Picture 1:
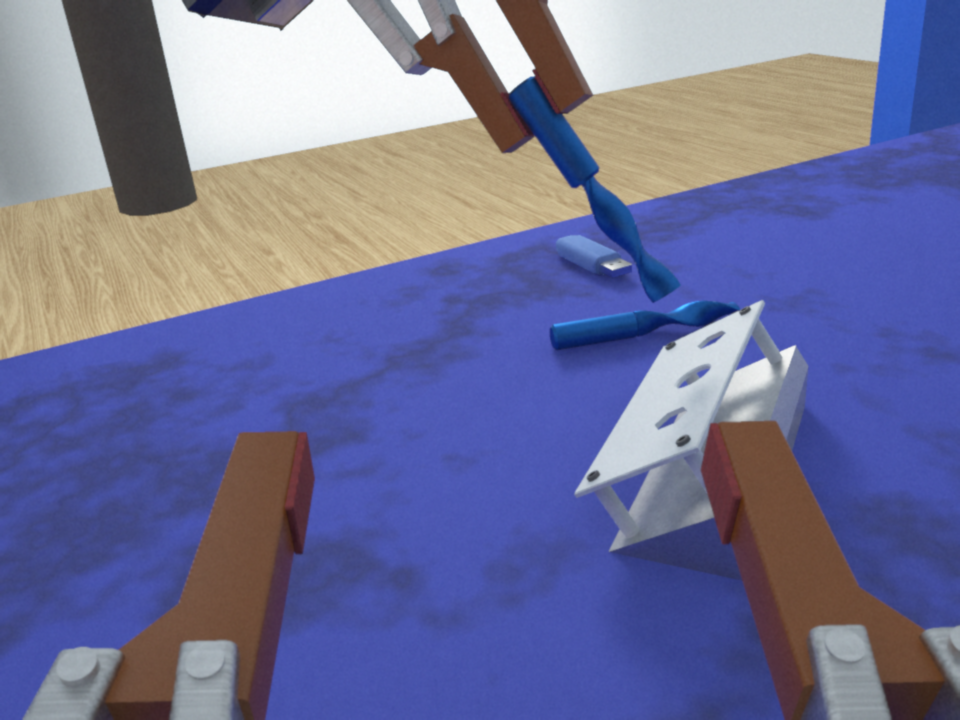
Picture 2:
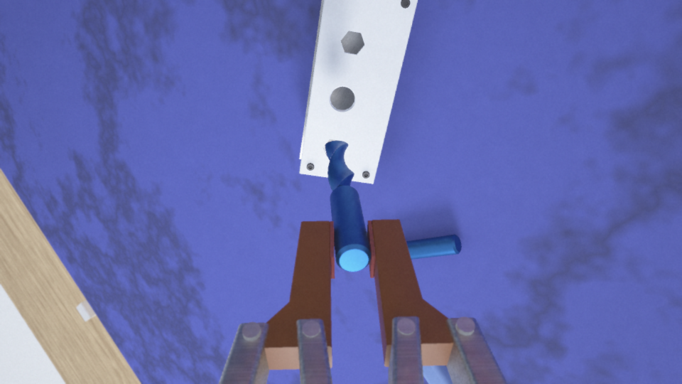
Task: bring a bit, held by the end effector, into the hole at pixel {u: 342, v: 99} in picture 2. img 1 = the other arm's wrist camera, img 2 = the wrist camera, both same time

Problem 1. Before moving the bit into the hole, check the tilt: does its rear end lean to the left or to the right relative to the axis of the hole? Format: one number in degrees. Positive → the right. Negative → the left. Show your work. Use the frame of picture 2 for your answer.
Leading end at (336, 145)
50 mm back along its center line: (345, 202)
If it were straight, that would be at (339, 199)
The difference has a component of 5.6 px to the right
At about 2.67 px/mm, that's 5.6 / 2.67 = 2.1 mm
Its rear end leans asin(2.1 / 50) = 2° that way, so its leading end points to the left
Answer: 2

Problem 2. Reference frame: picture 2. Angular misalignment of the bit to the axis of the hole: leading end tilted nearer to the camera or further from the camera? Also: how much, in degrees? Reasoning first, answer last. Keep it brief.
If it were straight, the bit would be seen about 24° from end-on
It's seen about 26° from end-on
Its rear end leans 26 - 24 = 2° further from the camera, so its leading end points nearer to the camera
Answer: nearer, 2°

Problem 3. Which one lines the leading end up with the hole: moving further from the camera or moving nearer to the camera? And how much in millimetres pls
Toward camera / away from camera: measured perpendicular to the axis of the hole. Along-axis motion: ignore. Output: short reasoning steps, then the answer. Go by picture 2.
Picture 2: leading end at (336, 145), hole at (342, 99)
Picture 1: leading end at (666, 294), hole at (692, 376)
Let g be the gap along the axis, d the offset away from picture 2's camera, and s the offset to the right in picture 2
s ≈ -4.6 mm
In picture 2 it looks 21.0 mm out along the axis: 0.3 g + 0.95 d + 0.03 s = 21.0
In picture 1 it looks 27.3 mm out along the axis: 0.96 g + 0.28 d + 0.06 s = 27.3
Solving: g = 24.5 mm, d = 14.5 mm
Answer: nearer, 14.5 mm
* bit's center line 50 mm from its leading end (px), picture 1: (579, 169)
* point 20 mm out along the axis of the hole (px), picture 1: (659, 325)
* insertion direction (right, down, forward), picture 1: [0.56, 0.81, 0.16]
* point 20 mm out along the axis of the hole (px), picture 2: (344, 112)
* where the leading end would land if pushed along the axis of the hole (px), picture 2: (335, 126)
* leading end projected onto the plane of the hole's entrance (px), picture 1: (705, 354)

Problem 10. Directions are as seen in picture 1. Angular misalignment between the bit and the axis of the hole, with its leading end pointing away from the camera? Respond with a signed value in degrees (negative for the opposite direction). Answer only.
-2
